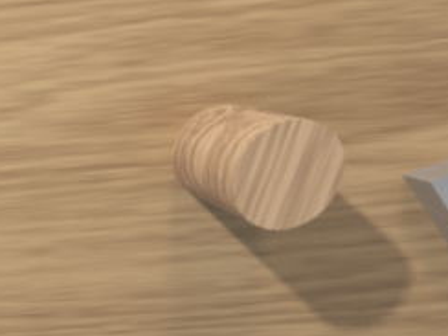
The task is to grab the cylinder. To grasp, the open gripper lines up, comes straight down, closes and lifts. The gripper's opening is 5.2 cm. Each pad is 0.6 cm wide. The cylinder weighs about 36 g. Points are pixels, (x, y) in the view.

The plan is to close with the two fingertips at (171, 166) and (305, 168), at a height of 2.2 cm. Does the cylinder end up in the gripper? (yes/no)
yes
